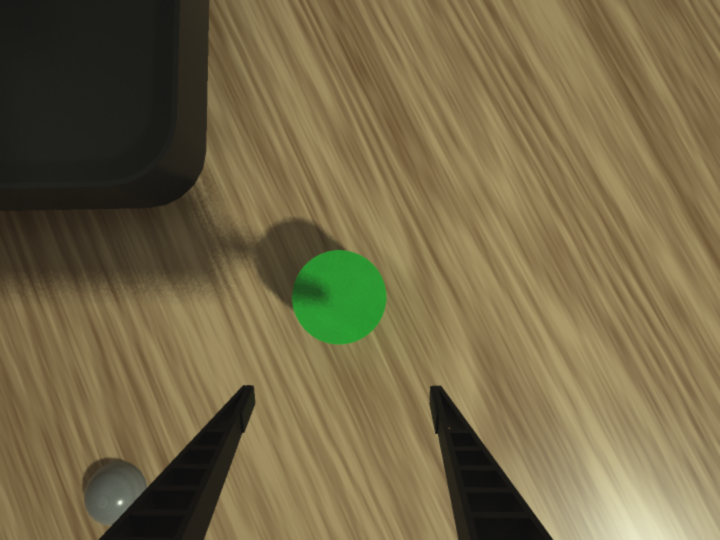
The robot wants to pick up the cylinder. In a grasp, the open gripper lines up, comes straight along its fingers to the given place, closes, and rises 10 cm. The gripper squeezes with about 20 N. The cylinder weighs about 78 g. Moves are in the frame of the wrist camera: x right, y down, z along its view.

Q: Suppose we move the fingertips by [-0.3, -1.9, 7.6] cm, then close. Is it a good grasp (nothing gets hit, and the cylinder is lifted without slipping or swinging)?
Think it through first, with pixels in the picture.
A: Open fingertips: [279, 320] and [402, 320]
Their height above the table: 4.6 cm
Way in: clear.
The fingers overlap it by 0.2 cm from their tips.
They meet a corner or a slope.
That's too steep for friction to hold.
Answer: No

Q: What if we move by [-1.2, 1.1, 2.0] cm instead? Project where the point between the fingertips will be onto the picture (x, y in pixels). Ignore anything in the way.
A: [314, 409]

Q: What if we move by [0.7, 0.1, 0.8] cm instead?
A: [360, 392]

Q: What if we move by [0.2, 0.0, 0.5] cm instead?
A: [347, 391]

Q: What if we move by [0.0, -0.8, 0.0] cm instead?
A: [341, 372]

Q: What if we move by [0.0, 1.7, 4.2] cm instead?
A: [345, 408]

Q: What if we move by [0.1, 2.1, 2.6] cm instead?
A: [347, 429]

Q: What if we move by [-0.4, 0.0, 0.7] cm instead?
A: [332, 389]

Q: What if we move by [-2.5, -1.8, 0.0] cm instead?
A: [272, 345]
